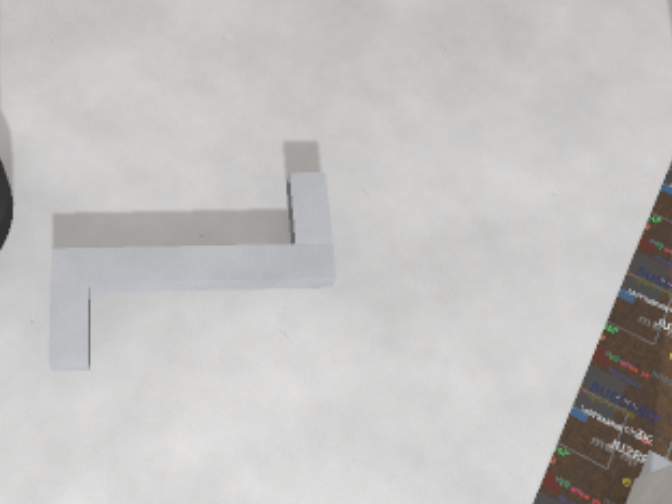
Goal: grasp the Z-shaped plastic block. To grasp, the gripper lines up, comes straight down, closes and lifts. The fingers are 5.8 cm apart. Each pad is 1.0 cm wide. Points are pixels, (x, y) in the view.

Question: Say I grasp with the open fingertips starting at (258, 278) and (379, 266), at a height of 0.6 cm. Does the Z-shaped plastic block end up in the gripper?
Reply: No
